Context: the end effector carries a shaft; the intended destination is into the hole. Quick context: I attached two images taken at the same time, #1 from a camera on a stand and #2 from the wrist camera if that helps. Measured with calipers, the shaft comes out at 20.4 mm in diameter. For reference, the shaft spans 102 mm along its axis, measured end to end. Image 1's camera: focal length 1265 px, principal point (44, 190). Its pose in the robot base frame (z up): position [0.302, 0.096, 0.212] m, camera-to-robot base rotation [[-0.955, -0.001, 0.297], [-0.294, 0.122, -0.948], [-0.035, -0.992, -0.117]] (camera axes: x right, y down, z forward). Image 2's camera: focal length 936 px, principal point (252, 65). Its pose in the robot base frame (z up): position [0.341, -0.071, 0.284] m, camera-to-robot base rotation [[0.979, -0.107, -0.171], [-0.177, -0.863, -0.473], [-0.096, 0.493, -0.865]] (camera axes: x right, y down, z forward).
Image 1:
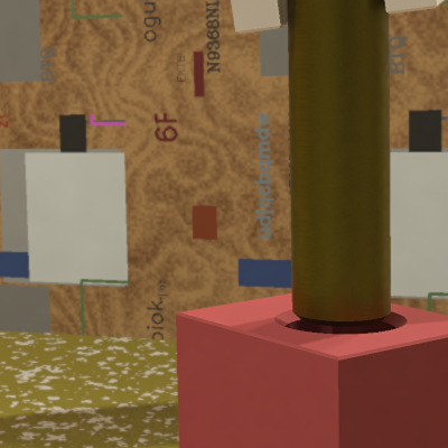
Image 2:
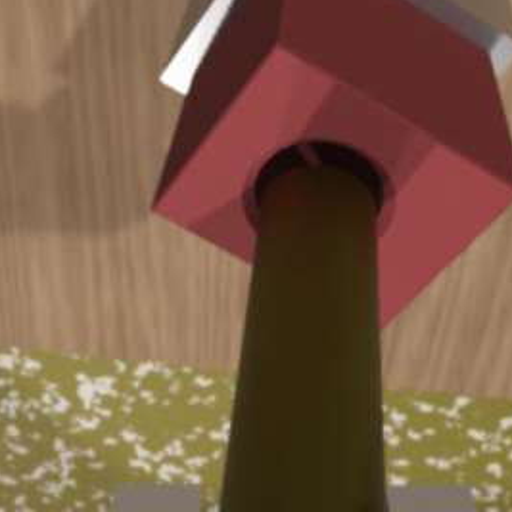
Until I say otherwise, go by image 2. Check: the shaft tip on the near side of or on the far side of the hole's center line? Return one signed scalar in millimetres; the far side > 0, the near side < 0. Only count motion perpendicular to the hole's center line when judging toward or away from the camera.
+1
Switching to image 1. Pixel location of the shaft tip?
(341, 317)
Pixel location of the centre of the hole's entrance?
(340, 319)
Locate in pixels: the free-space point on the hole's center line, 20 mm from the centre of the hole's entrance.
(339, 225)
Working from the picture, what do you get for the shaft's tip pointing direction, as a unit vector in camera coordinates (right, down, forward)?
[0.04, 0.99, 0.12]
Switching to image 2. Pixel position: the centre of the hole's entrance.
(318, 201)
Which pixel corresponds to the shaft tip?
(318, 207)
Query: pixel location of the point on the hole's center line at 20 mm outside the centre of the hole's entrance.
(313, 279)
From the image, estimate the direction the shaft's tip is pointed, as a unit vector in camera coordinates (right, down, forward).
[0.09, -0.49, 0.86]
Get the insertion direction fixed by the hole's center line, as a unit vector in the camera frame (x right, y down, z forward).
[0.10, -0.49, 0.86]
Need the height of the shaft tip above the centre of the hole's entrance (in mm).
0 mm
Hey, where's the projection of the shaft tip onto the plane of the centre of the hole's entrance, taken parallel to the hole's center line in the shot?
(318, 206)
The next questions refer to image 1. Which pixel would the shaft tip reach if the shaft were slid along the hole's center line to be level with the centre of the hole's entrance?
(341, 318)
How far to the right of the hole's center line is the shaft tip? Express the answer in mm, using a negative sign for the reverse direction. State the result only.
0
